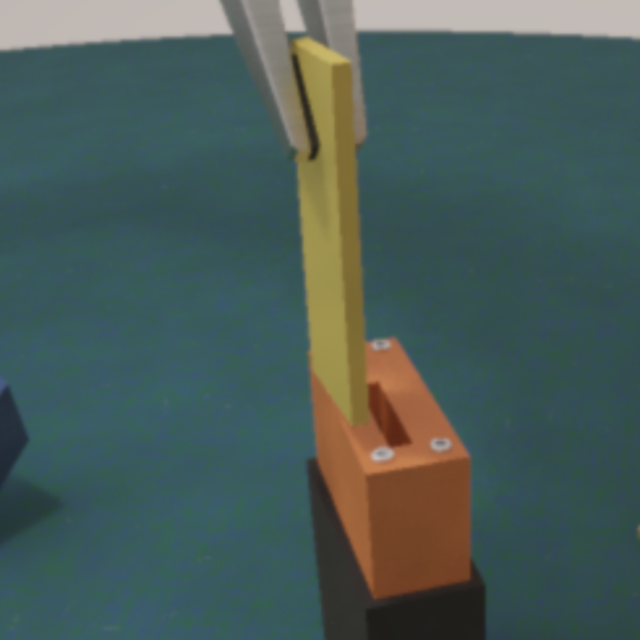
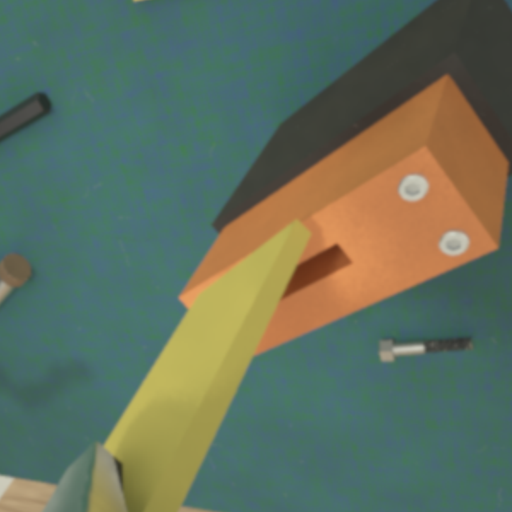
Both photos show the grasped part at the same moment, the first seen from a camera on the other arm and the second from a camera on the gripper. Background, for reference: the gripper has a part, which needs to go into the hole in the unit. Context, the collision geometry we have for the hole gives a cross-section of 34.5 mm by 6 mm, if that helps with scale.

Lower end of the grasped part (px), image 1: (339,395)
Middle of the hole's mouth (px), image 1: (383,413)
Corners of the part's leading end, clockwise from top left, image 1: (312,370), (328,367), (369,423), (352,427)
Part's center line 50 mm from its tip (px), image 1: (327,205)
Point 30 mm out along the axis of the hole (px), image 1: (378,304)
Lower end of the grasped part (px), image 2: (250,266)
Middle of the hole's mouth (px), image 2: (283,285)
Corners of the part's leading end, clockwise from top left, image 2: (198,293), (297,218), (311,233), (211,305)
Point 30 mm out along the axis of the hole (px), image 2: (243,367)
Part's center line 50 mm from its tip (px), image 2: (162,422)
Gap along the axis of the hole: 6.4 mm
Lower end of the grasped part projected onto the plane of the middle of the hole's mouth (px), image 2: (258,250)
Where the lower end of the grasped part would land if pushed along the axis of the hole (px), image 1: (341,418)

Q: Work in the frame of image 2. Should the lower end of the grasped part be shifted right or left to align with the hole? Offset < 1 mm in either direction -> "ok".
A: Right

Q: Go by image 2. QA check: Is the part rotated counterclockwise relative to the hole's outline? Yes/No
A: Yes

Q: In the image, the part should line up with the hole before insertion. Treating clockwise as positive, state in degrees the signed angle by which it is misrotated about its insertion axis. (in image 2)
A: -5°

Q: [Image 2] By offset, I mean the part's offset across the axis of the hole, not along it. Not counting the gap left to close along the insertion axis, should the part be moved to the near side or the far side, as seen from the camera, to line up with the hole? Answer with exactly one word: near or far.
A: far

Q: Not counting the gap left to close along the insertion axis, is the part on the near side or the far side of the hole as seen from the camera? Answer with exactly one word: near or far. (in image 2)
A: near

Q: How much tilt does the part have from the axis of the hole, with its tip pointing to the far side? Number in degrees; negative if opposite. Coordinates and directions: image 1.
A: 0
